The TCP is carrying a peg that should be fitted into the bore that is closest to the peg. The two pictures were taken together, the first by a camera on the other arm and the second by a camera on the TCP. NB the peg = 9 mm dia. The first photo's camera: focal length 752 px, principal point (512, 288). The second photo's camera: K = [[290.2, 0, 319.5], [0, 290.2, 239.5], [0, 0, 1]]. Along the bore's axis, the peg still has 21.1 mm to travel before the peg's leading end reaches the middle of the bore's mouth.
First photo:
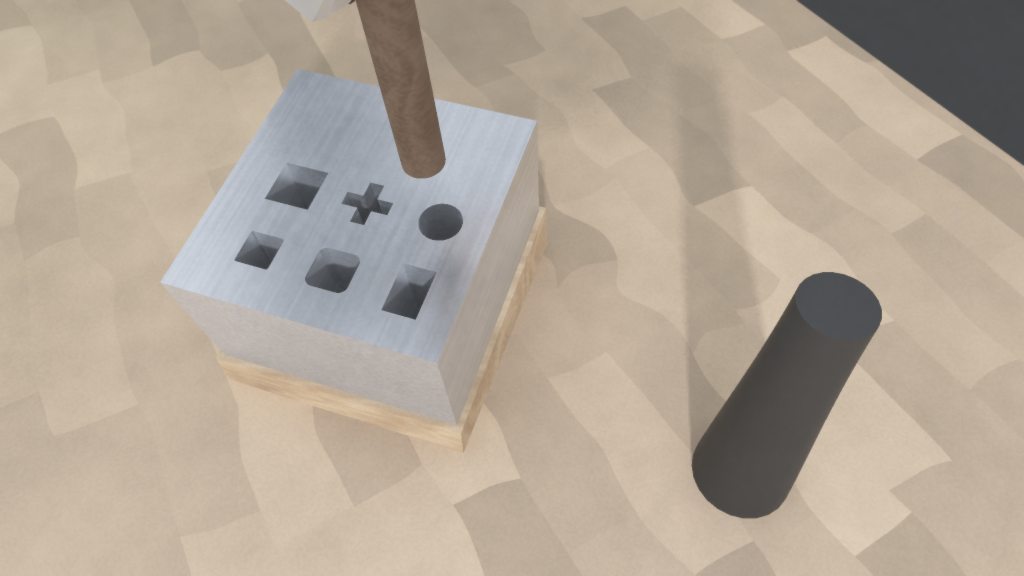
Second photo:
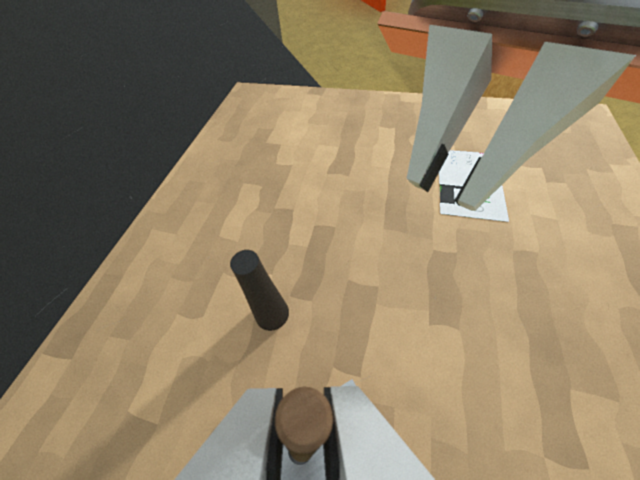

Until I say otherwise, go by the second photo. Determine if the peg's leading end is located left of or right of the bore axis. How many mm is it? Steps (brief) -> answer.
Leading end at (302, 446), bore at (300, 449)
Gap along the axis ≈ 21.1 mm
Pushed straight in, it lands at (302, 449)
Its miss has a component of 1.9 px right
Scale that way ≈ 2.47 px/mm
Offset = 1.9 / 2.47 = 0.8 mm
Answer: right, 0.8 mm
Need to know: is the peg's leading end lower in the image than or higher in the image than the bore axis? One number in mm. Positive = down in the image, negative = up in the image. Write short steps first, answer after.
Leading end at (302, 446), bore at (300, 449)
Gap along the axis ≈ 21.1 mm
Pushed straight in, it lands at (302, 449)
Its miss has a component of 0.2 px down in the image
Scale that way ≈ 3.04 px/mm
Offset = 0.2 / 3.04 = 0.1 mm
Answer: 0.1
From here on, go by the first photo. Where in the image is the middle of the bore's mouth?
(440, 221)
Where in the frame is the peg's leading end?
(424, 164)
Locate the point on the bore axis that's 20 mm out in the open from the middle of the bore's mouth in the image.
(428, 165)
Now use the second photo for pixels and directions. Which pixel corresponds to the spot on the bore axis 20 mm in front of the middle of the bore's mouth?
(300, 446)
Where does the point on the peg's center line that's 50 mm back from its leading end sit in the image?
(303, 431)
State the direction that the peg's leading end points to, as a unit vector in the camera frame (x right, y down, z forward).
[-0.05, 0.62, 0.78]
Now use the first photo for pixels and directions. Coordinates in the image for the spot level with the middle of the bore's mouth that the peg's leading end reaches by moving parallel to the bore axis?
(437, 223)
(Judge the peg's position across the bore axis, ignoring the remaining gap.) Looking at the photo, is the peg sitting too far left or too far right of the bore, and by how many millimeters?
Too far left, 0.7 mm
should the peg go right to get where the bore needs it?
yes
